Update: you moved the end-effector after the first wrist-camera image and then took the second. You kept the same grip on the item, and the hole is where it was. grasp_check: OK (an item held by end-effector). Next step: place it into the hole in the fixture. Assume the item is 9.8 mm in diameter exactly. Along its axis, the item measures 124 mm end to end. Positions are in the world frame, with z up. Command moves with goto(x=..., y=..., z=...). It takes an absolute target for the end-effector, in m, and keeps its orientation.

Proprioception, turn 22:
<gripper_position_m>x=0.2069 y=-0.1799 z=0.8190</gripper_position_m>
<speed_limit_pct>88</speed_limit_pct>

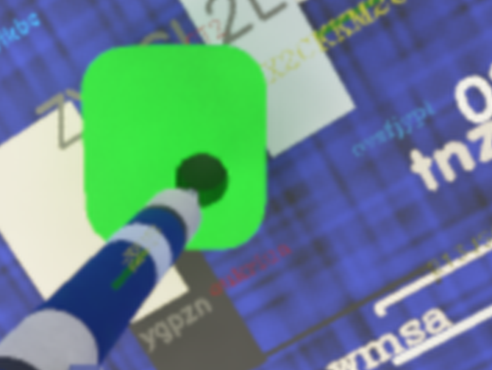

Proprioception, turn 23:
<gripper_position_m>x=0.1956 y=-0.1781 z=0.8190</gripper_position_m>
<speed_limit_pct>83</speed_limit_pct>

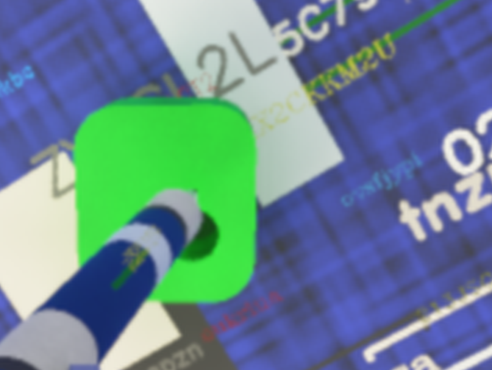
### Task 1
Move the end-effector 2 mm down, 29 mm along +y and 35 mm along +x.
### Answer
goto(x=0.2306, y=-0.1491, z=0.8170)

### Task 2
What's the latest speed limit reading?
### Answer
83%
